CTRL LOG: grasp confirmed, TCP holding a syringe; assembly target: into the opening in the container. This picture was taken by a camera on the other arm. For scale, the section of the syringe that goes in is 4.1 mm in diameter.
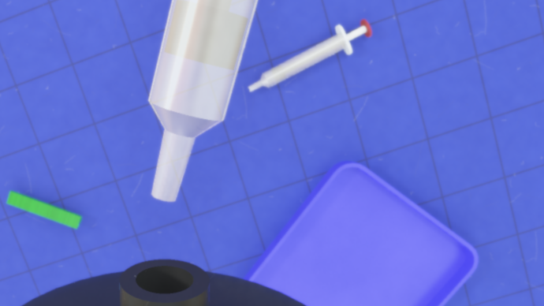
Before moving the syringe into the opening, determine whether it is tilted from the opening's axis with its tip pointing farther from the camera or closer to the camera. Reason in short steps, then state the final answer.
If it were straight, the syringe would be seen about 70° from end-on
It's seen about 74° from end-on
Its tail end leans 74 - 70 = 4° farther from the camera, so its tip points closer to the camera
Final answer: closer

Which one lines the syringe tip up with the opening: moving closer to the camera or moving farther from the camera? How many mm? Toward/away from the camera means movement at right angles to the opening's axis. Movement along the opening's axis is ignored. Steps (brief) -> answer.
Tip at [163, 197], opening at [164, 279]
Gap along the axis ≈ 10.7 mm
Pushed straight in, it lands at [163, 269]
Its miss has a component of 9.8 px farther from the camera
Scale that way ≈ 3.46 px/mm
Offset = 9.8 / 3.46 = 2.8 mm
Final answer: closer, 2.8 mm

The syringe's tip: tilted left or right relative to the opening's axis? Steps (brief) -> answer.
Tip at [163, 197]
20 mm back along its center line: [203, 42]
If it were straight, that would be at [163, 37]
The difference has a component of 40.3 px right
At about 8.38 px/mm, that's 40.3 / 8.38 = 4.8 mm
Its tail end leans asin(4.8 / 20) = 14° that way, so its tip points left
Final answer: left
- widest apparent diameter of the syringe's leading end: 25 px
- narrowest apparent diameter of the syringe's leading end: 7 px
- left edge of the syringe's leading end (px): [151, 194]
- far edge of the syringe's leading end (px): [163, 193]
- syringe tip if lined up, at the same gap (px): [164, 204]
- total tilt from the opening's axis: 14°
